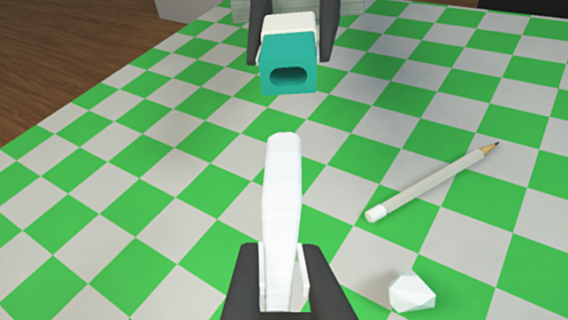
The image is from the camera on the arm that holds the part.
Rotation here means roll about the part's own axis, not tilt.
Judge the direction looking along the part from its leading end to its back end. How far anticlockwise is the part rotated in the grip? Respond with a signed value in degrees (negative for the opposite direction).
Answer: -9
